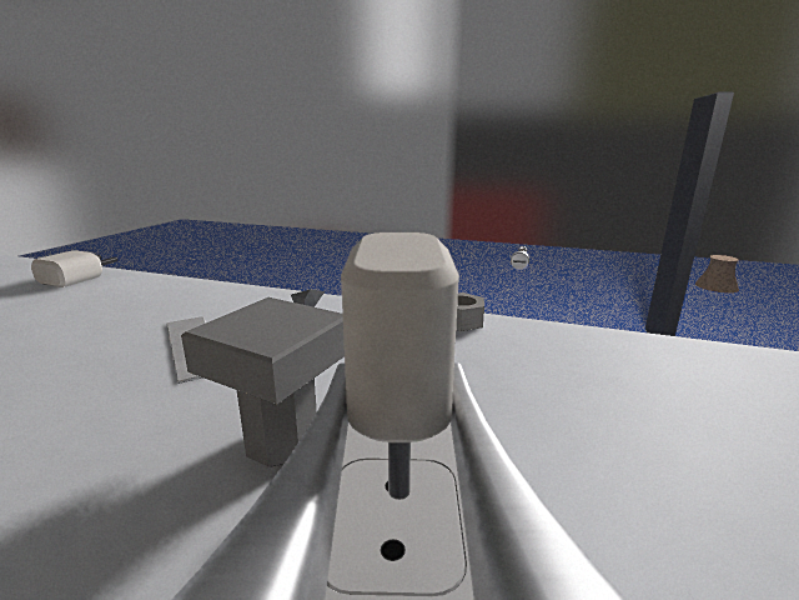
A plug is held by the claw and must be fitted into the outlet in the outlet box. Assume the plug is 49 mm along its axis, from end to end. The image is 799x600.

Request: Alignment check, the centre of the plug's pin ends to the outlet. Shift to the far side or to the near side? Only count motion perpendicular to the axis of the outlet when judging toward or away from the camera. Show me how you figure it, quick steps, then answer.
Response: Bottom at (399, 461), outlet at (394, 515)
Gap along the axis ≈ 16.8 mm
Pushed straight in, it lands at (399, 518)
Its miss has a component of 3.4 px to the near side
Scale that way ≈ 3.37 px/mm
Offset = 3.4 / 3.37 = 1.0 mm
Answer: far side
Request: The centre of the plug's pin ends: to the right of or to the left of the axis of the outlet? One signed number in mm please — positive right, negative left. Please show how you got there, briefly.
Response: Bottom at (399, 461), outlet at (394, 515)
Gap along the axis ≈ 16.8 mm
Pushed straight in, it lands at (399, 518)
Its miss has a component of 4.8 px right
Scale that way ≈ 4.17 px/mm
Offset = 4.8 / 4.17 = 1.2 mm
Answer: 1.2
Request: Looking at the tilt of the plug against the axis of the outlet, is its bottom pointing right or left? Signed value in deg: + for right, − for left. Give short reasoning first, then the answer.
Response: Bottom at (399, 461)
30 mm back along its center line: (399, 340)
If it were straight, that would be at (399, 340)
The difference has a component of 0.0 px right
At about 4.96 px/mm, that's 0.0 / 4.96 = 0.0 mm
Its top leans asin(0.0 / 30) = 0° that way
Answer: 0
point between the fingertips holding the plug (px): (399, 375)
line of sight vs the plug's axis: 50 degrees
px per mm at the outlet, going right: 4.2
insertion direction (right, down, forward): [0.00, 0.94, 0.35]
